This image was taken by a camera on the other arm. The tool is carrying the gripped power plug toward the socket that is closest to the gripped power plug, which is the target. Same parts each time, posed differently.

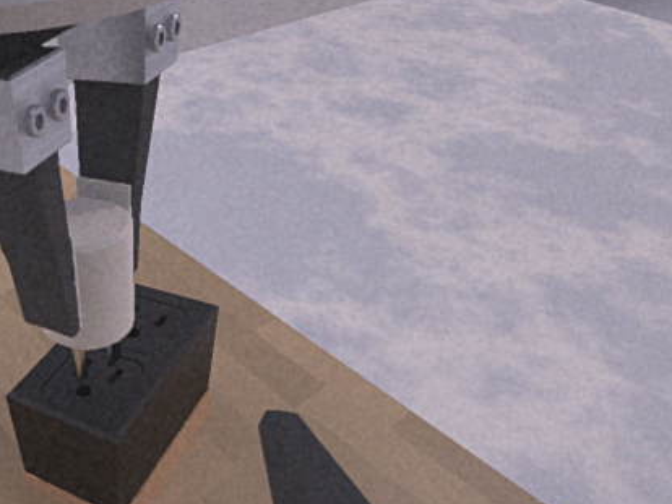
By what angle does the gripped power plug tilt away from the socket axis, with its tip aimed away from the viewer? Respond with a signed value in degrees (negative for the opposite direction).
0
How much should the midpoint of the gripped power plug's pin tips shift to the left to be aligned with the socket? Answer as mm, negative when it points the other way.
0
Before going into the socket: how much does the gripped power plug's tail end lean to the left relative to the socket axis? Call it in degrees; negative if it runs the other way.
0
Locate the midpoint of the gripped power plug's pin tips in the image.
(91, 365)
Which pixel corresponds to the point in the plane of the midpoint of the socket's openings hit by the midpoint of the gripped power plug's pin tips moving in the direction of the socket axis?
(92, 379)

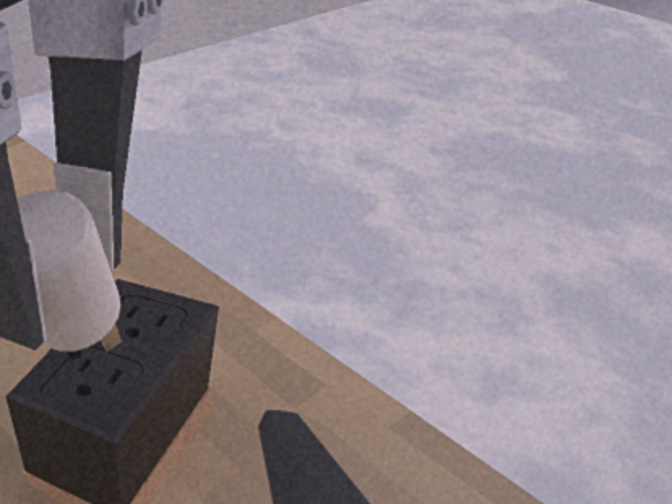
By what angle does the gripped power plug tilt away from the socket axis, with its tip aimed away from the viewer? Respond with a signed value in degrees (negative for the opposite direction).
16
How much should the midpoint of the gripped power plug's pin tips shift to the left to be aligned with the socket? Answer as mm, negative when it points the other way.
0
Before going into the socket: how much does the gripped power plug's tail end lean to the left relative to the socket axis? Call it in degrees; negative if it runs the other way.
12
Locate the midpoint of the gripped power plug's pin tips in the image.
(89, 343)
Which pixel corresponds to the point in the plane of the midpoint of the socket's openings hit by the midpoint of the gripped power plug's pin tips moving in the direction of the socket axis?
(92, 378)

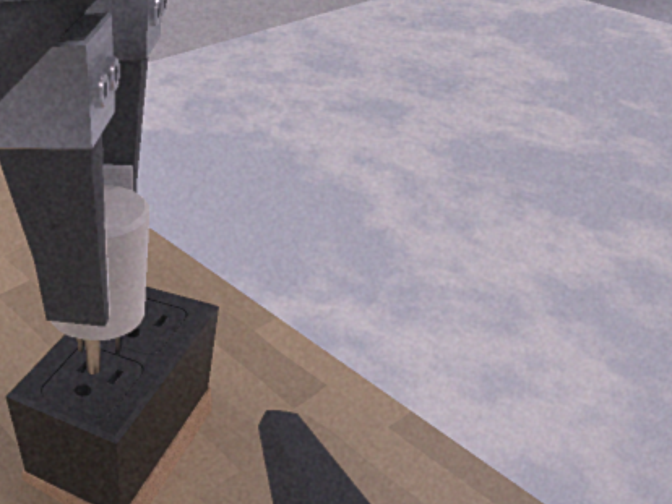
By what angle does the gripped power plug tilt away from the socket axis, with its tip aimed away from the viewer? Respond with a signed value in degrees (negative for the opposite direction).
0
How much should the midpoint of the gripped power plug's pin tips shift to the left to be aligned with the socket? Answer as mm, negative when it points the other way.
2
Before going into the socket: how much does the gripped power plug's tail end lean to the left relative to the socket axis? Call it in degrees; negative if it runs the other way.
-2
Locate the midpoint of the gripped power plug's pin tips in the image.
(97, 358)
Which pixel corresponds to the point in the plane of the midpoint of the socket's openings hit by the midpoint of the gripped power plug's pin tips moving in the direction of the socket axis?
(99, 381)

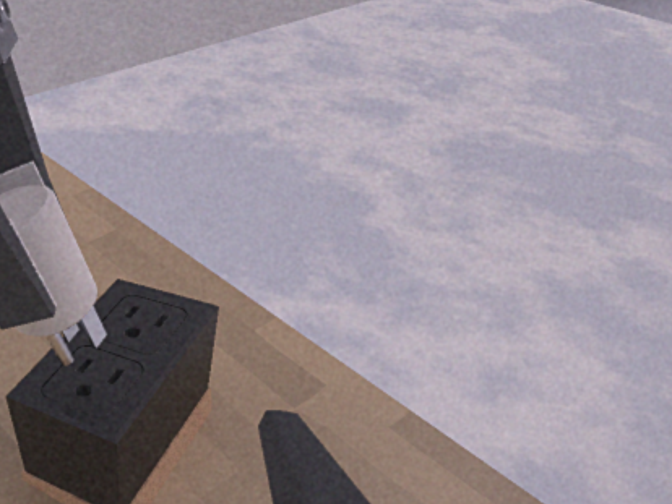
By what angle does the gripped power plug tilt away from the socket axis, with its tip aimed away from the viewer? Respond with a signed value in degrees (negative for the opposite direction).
-1
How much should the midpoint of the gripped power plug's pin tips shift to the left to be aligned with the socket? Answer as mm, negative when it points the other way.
-4
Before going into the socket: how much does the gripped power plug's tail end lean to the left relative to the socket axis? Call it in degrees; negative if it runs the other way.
17
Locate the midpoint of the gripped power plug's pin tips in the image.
(77, 349)
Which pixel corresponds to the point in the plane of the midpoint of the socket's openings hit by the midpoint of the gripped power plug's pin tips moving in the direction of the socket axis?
(80, 374)

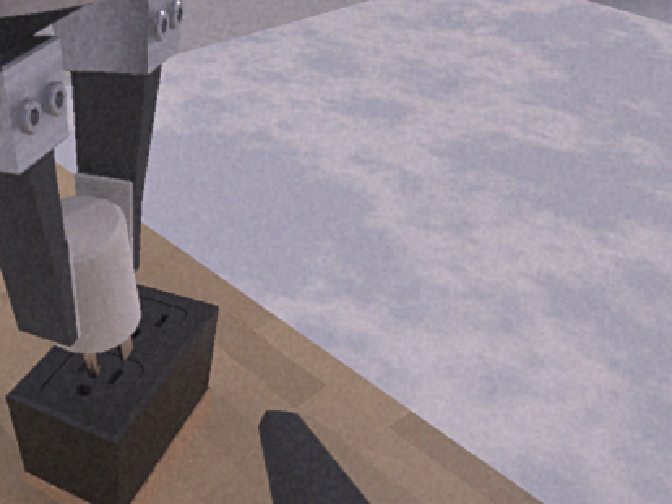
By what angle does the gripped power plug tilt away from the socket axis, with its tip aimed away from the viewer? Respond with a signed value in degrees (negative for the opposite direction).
6
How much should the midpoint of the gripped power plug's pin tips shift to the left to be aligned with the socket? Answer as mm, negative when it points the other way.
4
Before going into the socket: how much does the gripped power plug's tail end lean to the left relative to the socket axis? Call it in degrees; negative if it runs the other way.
7
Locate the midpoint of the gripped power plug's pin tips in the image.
(103, 361)
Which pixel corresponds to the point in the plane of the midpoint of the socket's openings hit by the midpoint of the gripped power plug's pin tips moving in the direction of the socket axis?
(104, 384)

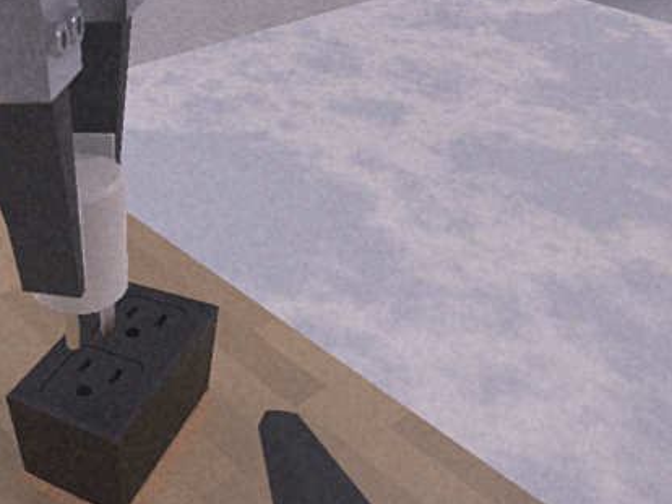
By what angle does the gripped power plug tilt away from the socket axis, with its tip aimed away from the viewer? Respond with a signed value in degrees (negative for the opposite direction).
0
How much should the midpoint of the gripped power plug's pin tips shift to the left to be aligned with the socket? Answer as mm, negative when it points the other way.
-2
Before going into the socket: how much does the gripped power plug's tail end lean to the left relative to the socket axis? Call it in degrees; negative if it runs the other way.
0
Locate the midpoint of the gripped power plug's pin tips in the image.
(83, 335)
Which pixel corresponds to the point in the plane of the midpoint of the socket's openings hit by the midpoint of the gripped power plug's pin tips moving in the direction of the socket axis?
(87, 374)

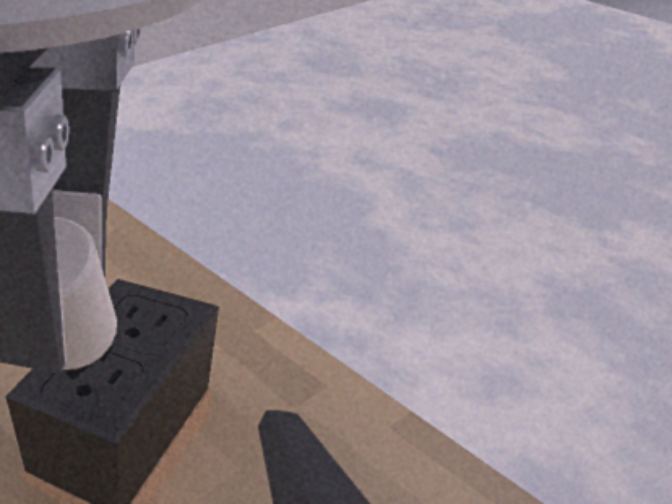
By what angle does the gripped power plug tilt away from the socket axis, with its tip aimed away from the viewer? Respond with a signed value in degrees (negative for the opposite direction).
18
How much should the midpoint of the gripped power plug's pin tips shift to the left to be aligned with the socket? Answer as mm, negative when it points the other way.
-3
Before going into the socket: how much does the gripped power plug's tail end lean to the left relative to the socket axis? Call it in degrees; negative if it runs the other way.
9
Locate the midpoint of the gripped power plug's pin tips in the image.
(83, 359)
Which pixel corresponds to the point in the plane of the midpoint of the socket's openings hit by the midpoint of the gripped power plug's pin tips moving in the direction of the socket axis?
(85, 382)

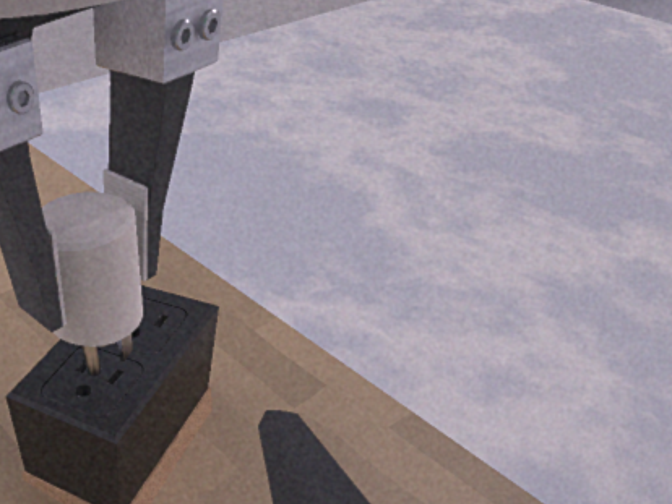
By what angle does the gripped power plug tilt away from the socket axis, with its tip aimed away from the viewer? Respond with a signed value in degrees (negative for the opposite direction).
1
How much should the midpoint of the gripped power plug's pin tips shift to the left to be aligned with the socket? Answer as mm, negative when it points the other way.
4
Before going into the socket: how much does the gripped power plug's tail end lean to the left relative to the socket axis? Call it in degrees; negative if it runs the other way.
4
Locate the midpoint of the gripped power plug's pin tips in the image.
(102, 361)
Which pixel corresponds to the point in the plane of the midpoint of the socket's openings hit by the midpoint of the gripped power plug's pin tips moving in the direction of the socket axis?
(104, 380)
